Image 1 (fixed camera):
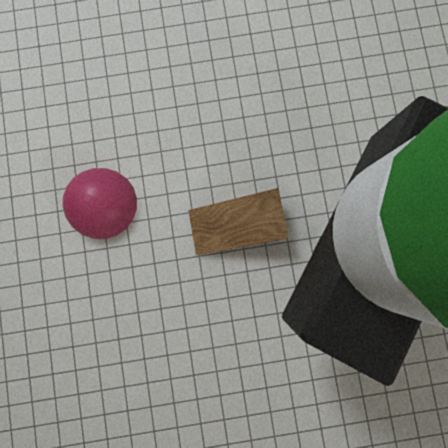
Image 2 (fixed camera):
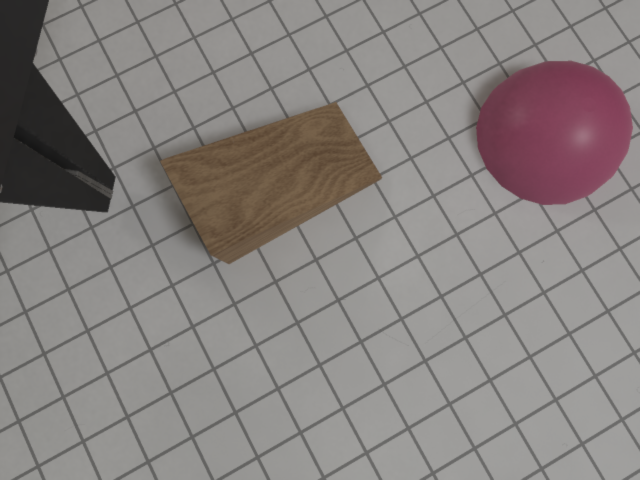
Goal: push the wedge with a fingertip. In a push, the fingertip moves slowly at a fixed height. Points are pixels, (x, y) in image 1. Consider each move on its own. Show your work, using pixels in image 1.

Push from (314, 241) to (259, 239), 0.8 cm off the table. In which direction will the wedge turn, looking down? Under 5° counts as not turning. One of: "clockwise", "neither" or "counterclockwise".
Center of mass: (247, 221)
Looking along the push, its line passes 1.4 cm left of the center of mass.
Pushing on the left turns it clockwise.
Answer: clockwise

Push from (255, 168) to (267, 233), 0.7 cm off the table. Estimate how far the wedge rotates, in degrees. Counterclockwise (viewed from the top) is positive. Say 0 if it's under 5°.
Center of mass: (247, 221)
Looking along the push, its line passes 1.5 cm left of the center of mass.
Pushing on the left turns it clockwise.
Answer: -53
